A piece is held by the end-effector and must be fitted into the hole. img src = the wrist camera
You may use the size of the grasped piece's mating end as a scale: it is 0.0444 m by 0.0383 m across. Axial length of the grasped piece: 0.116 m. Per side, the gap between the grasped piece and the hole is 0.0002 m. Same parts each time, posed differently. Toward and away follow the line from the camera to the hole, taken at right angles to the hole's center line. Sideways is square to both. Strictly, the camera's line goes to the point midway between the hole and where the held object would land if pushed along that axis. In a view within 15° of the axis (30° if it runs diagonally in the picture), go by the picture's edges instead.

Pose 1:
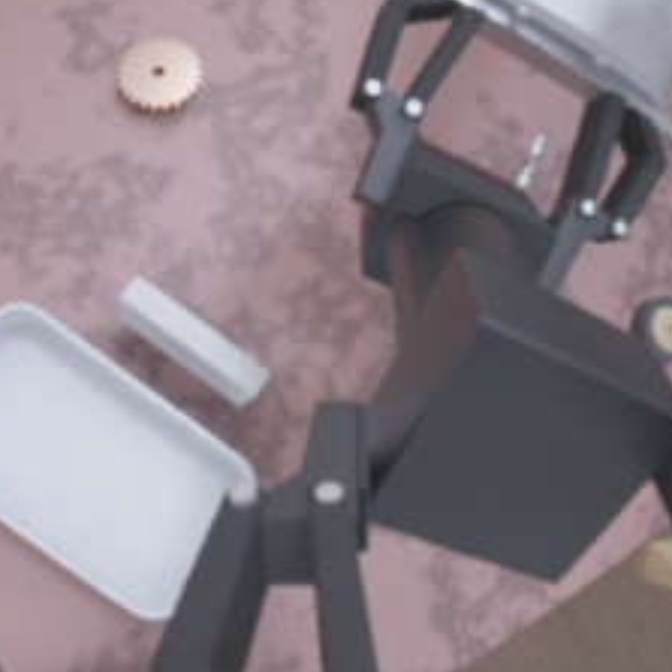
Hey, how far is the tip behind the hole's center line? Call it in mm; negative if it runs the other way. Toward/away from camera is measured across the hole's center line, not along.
0.0
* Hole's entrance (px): (460, 254)
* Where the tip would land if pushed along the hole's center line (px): (460, 254)
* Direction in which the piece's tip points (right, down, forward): [0.00, -0.67, 0.74]
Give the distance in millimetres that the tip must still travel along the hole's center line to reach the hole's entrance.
Can't tell exactly at this size: probably 0 to 9 mm. A closer look would settle it.

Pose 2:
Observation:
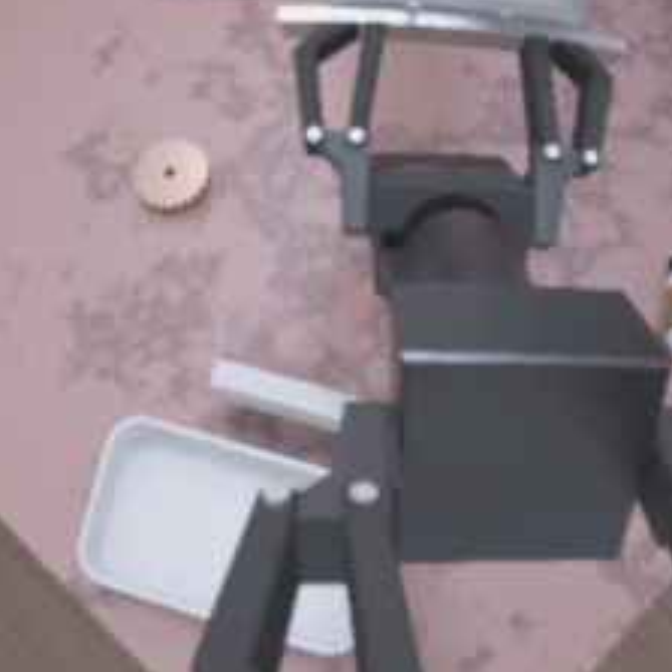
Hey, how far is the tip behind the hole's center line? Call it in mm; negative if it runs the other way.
0.0
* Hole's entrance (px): (453, 245)
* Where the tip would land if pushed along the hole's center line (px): (453, 245)
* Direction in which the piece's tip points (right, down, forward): [0.00, -0.66, 0.75]
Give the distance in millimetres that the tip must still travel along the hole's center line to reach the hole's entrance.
Can't tell exactly at this size: probably 0 to 24 mm. A closer look would settle it.

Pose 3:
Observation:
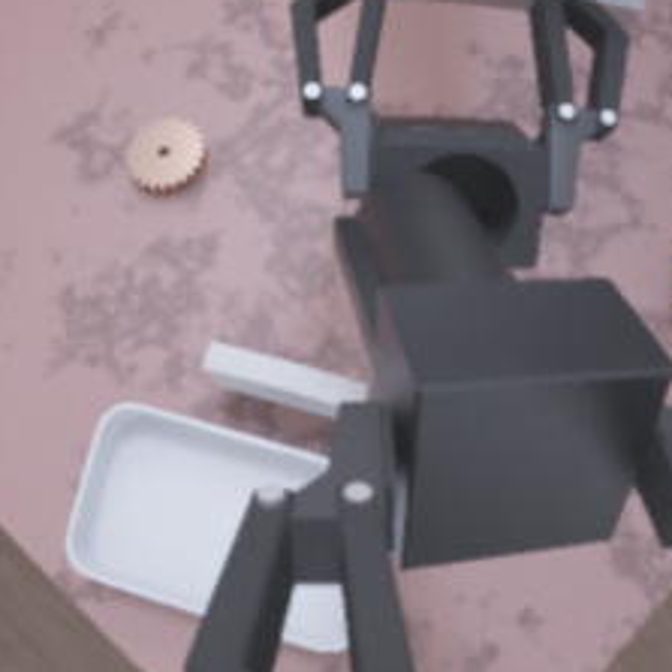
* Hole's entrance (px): (461, 208)
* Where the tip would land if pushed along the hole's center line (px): (408, 217)
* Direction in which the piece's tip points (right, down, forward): [-0.16, -0.75, 0.65]
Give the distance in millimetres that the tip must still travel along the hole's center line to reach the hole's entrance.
Can't tell exactly at this size: probably 0 to 14 mm. A closer look would settle it.

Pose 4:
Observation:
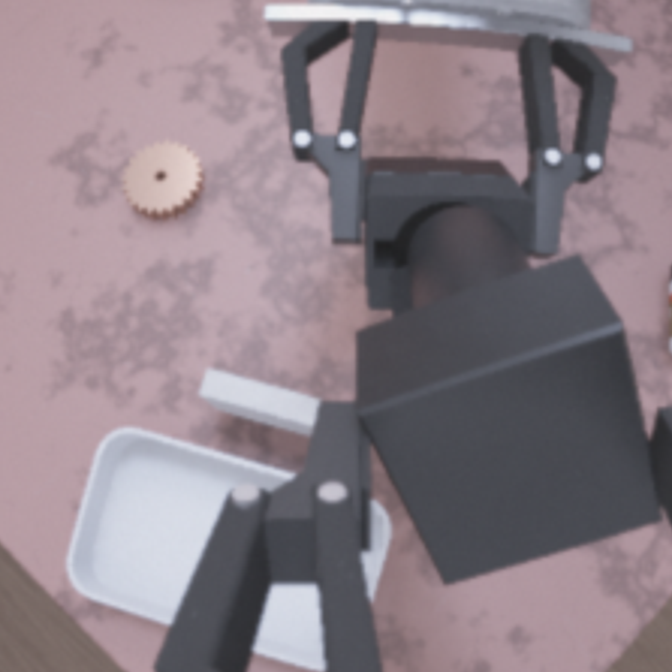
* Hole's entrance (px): (448, 254)
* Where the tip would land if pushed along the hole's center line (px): (462, 254)
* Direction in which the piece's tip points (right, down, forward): [0.02, -0.67, 0.74]
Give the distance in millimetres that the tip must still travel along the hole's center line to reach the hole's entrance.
Can't tell exactly at this size: probably 0 to 10 mm. A closer look would settle it.

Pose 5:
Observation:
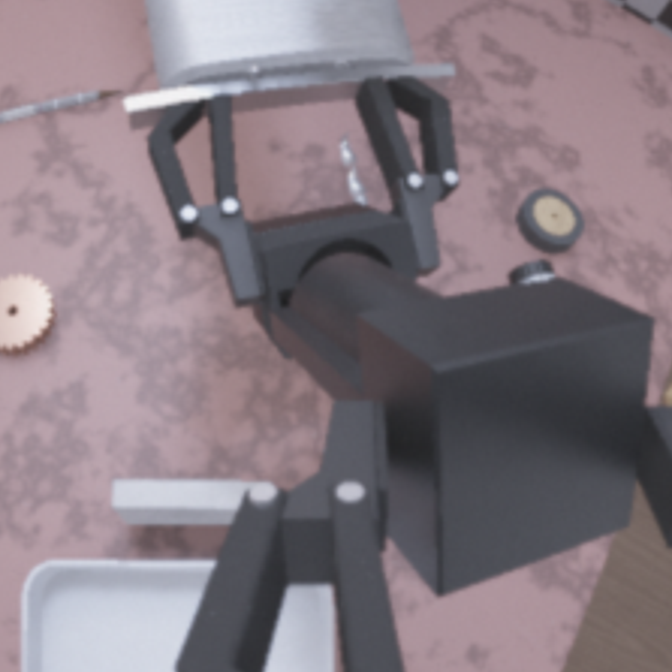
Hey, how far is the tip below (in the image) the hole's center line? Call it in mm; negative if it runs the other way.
0.1
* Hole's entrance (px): (347, 289)
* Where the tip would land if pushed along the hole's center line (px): (323, 291)
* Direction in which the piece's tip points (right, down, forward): [-0.38, -0.50, 0.78]
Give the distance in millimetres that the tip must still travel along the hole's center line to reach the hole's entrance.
Can't tell exactly at this size: probably 2 to 30 mm. A closer look would settle it.

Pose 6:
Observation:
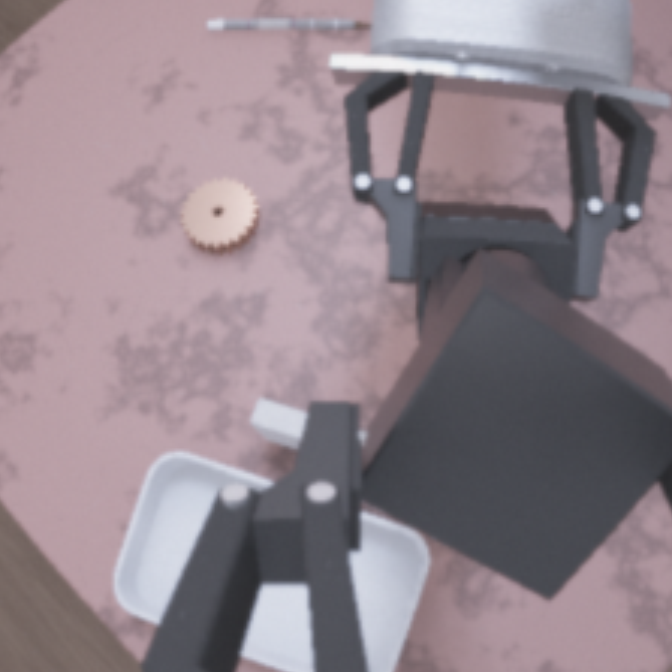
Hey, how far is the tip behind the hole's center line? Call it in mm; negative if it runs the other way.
-2.2
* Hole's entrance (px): (496, 295)
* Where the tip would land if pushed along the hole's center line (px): (496, 289)
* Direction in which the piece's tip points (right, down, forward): [0.14, -0.54, 0.83]
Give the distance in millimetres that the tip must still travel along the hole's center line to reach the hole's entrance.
Can't tell exactly at this size: probably 0 to 21 mm. A closer look would settle it.

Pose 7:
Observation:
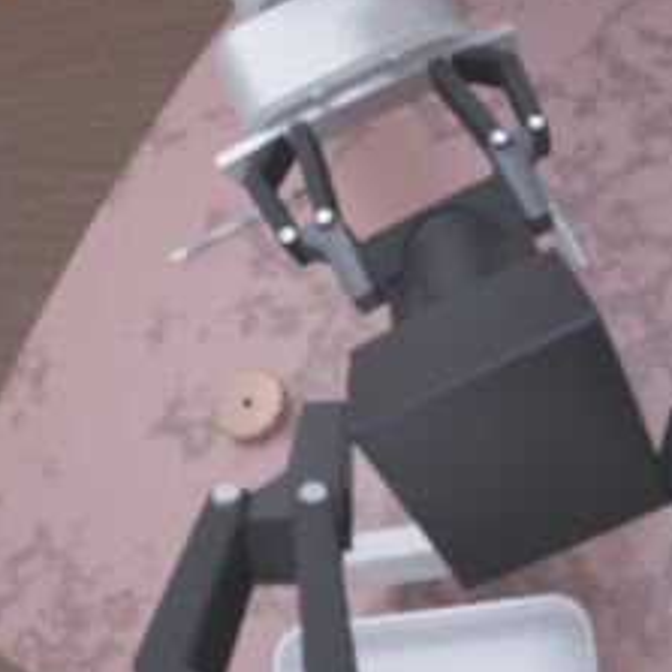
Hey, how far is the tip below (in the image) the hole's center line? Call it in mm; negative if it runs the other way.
0.0
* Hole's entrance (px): (457, 261)
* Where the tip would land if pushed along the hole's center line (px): (457, 261)
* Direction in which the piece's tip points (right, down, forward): [0.00, -0.66, 0.75]
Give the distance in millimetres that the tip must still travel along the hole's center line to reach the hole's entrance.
Can't tell exactly from nearly end-on: probably 0 to 14 mm. A look from the side would settle it.

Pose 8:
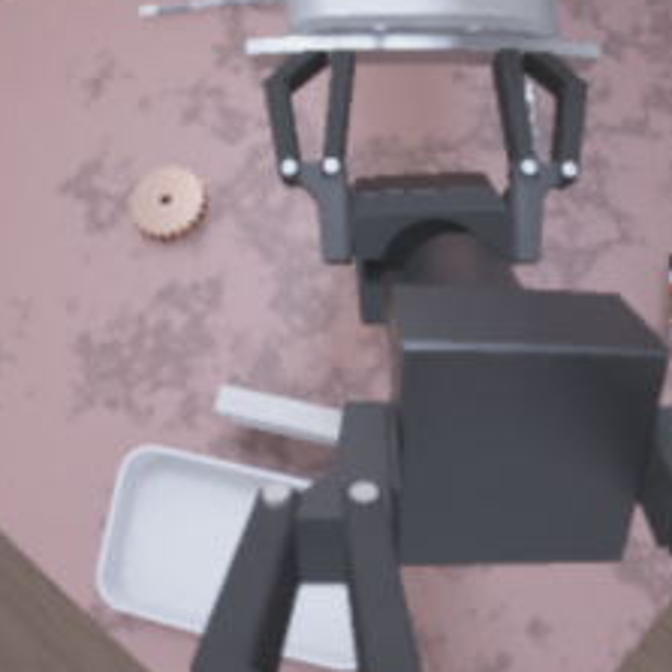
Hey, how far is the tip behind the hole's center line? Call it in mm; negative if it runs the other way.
2.4
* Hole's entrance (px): (434, 268)
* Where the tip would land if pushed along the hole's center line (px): (451, 270)
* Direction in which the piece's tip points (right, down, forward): [0.00, -0.59, 0.81]
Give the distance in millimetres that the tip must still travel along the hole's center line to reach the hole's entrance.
Can't tell exactly at this size: probably 0 to 21 mm. A closer look would settle it.
